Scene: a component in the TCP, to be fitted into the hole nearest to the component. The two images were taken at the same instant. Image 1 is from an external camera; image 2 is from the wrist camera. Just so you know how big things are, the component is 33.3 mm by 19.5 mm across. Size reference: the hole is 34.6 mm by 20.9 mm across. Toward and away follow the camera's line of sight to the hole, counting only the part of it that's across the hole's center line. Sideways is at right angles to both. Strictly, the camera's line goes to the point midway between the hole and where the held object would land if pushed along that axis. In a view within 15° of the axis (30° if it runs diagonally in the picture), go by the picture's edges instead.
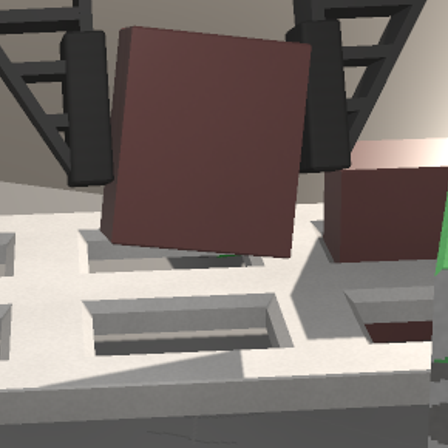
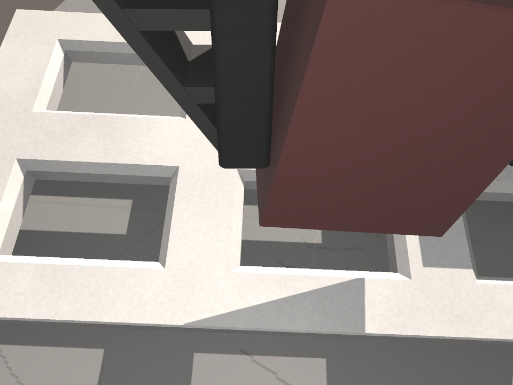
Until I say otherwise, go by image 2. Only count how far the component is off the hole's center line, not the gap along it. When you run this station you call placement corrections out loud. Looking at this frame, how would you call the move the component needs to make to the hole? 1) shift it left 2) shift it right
1
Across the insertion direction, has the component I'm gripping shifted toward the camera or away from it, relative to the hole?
It has shifted away from the camera.
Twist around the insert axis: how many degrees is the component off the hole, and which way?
4°, counterclockwise
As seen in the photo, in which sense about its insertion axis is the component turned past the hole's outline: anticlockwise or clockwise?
anticlockwise
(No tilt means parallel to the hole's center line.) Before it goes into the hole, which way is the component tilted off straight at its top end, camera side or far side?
Far side
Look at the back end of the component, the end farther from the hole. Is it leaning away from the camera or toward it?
Away
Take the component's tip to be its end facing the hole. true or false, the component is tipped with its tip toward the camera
true
